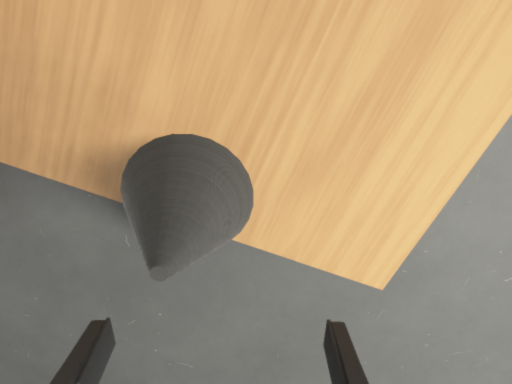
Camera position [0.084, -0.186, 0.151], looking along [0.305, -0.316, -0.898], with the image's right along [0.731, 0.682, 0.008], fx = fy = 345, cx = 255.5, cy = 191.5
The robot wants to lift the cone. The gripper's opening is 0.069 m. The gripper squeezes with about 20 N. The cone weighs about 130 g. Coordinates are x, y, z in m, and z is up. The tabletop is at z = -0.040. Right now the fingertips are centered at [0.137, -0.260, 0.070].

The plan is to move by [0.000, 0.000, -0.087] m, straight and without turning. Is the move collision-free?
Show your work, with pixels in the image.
Path of the gripper's tip: [219, 331] to [233, 205]
Height above the table: 0.110 m to 0.023 m
After 0.040 m, a finger hits the cone at [148, 266].
Answer: No.
